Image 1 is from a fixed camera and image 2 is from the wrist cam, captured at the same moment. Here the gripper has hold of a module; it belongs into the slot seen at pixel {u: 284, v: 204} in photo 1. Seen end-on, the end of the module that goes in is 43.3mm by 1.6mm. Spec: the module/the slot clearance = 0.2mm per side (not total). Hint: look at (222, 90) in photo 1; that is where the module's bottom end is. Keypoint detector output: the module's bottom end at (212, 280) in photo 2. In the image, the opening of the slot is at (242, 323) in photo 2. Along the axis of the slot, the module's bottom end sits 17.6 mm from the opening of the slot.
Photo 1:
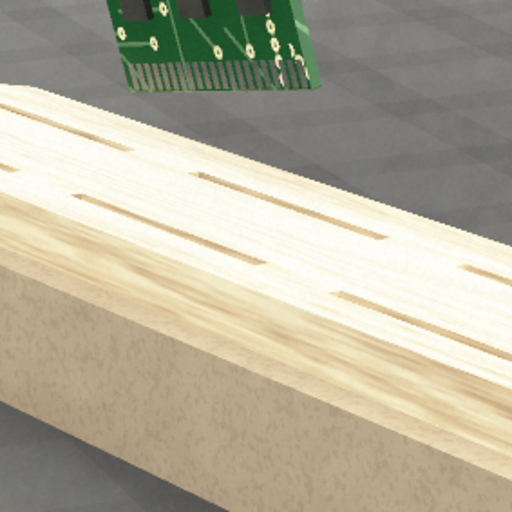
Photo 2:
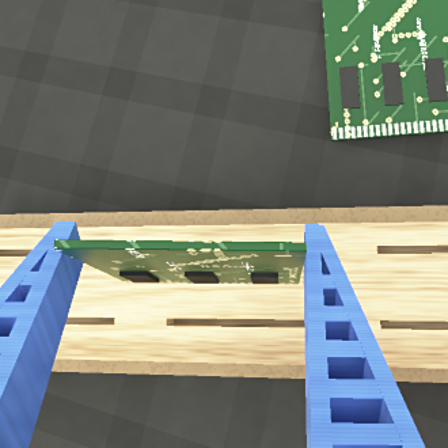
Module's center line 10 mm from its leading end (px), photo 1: (203, 14)
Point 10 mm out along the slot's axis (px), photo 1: (283, 129)
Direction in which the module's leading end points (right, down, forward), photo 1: [0.26, 0.94, 0.24]
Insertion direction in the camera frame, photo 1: [0.03, 0.95, 0.32]
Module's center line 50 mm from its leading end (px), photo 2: (183, 248)
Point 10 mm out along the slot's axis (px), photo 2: (232, 327)
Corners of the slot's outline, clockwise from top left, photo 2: (166, 318), (322, 319), (322, 328), (166, 326)
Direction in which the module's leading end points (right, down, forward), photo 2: [-0.01, 0.41, 0.91]
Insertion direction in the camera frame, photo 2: [0.18, 0.26, 0.95]
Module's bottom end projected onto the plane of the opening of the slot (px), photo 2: (231, 277)
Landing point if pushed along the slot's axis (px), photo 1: (224, 224)
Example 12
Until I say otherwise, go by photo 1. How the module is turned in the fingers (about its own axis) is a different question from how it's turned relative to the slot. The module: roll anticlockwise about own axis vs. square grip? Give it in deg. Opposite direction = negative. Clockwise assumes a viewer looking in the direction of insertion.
0
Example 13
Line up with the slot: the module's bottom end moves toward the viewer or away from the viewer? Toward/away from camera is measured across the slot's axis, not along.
Away
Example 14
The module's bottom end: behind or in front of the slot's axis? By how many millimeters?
In front, 9.5 mm
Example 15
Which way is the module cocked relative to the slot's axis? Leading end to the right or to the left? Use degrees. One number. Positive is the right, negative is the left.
+13
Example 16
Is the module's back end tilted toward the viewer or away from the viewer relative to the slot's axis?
Away
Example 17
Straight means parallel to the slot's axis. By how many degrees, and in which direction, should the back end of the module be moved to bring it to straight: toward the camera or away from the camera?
4°, toward the camera
